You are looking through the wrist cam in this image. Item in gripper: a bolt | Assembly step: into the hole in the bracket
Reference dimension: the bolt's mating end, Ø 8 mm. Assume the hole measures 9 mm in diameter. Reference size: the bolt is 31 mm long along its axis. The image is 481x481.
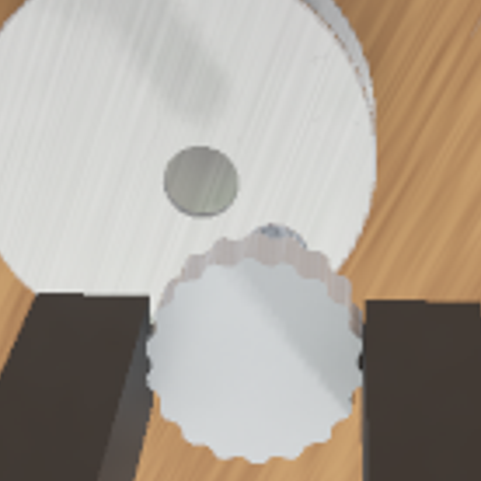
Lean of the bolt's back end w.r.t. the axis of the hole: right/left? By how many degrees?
left, 1°
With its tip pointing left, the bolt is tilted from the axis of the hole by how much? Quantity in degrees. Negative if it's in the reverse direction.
-1
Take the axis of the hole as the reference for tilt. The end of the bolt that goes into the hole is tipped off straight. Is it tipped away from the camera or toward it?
away
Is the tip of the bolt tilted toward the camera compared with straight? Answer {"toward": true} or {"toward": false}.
{"toward": false}
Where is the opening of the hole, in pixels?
(200, 182)
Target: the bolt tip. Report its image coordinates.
(273, 257)
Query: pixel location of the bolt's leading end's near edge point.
(281, 223)
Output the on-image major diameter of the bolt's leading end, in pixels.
72 px
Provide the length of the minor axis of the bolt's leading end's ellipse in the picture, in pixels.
68 px
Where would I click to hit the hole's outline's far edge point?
(193, 217)
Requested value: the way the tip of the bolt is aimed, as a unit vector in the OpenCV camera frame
[0.08, -0.30, 0.95]
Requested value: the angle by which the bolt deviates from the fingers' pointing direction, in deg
6°
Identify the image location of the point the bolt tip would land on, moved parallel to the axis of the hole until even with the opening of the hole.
(281, 200)
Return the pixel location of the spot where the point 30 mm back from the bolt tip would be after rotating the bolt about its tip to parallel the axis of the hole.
(257, 382)
